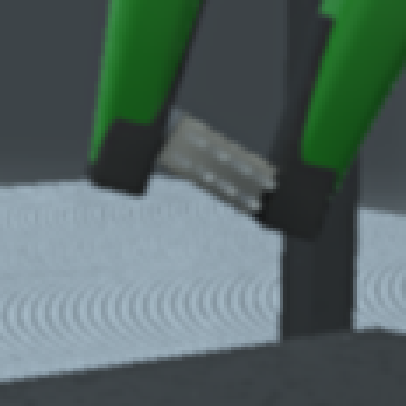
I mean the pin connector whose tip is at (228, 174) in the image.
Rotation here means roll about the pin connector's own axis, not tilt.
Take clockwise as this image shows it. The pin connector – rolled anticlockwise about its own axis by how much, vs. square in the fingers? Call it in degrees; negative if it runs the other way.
-18
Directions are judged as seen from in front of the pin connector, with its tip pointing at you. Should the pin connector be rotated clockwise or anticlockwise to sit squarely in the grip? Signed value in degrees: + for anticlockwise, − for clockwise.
18
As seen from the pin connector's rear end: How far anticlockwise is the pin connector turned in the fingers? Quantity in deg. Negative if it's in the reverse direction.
18
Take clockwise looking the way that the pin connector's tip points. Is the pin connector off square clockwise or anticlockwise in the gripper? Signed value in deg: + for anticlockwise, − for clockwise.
18
